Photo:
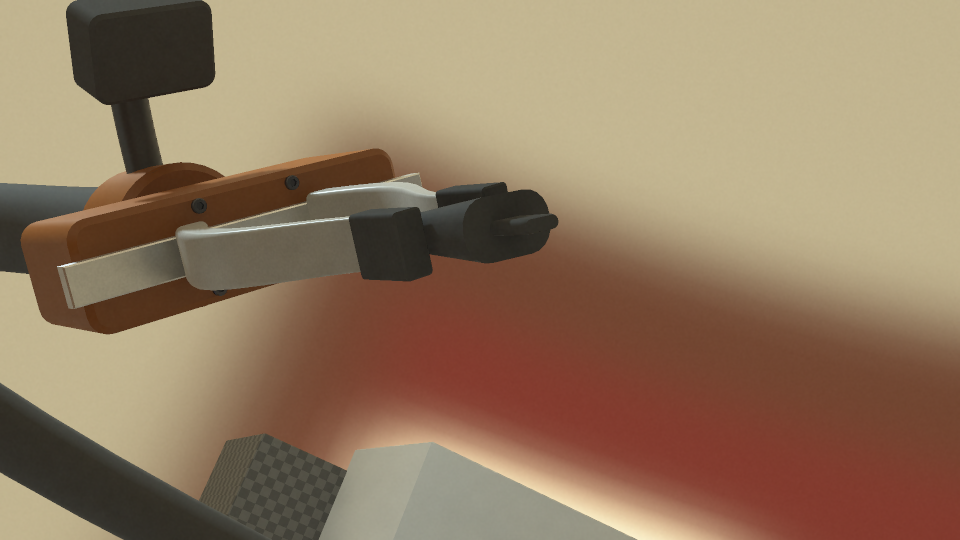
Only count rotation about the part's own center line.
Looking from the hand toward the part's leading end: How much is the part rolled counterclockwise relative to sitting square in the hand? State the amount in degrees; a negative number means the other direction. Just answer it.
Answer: +4

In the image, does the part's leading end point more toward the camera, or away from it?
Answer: toward
